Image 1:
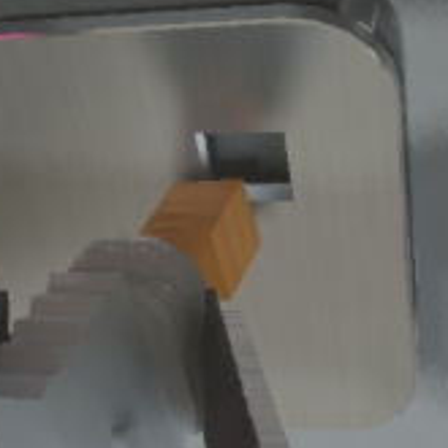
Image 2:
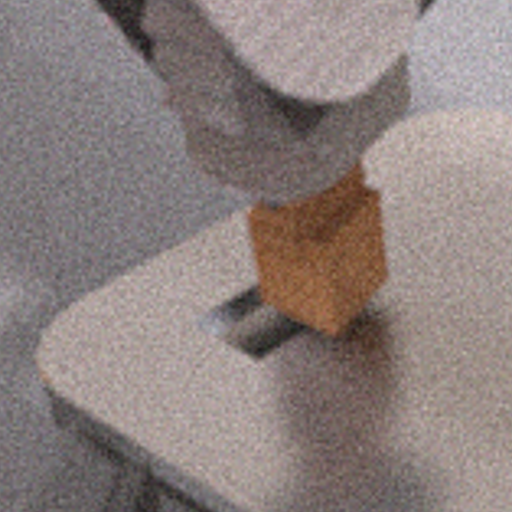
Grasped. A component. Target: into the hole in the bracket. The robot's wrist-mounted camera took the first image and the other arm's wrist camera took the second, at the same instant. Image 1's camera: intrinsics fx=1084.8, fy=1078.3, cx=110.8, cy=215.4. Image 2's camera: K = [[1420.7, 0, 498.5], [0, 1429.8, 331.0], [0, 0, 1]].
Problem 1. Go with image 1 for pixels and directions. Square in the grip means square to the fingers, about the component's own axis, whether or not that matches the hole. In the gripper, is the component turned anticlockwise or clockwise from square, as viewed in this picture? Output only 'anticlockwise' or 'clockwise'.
anticlockwise

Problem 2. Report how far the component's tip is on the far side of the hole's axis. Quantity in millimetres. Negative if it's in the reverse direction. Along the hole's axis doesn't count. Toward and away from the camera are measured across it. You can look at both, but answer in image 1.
7.7

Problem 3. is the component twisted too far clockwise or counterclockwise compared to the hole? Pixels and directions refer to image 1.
counterclockwise

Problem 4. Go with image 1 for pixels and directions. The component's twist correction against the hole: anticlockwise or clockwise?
The twist correction is clockwise.

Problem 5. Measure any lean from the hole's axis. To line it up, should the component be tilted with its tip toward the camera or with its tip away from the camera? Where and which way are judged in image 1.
Tilt it 5.0° with its tip toward the camera.

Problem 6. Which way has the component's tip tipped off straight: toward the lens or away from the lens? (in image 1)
Away from the lens, by 5.0°.

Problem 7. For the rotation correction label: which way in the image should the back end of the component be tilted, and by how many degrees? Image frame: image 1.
Right, 10.1°
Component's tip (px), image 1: [218, 211]
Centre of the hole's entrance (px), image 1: [245, 167]
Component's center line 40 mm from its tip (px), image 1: [106, 395]
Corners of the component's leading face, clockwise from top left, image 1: [176, 182], [243, 178], [260, 239], [195, 241]
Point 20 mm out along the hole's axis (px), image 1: [220, 266]
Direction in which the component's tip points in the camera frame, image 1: [0.40, -0.54, 0.74]
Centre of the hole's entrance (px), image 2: [262, 317]
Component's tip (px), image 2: [326, 293]
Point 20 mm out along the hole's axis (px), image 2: [238, 167]
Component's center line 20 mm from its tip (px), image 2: [307, 161]
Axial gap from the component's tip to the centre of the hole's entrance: 1.8 mm
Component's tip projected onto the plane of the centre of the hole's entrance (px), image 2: [328, 305]
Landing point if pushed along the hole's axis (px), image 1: [220, 203]

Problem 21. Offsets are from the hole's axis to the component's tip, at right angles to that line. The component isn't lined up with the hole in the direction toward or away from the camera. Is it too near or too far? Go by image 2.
Too far

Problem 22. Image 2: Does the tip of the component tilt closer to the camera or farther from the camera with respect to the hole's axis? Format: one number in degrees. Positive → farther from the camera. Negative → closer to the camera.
11.2
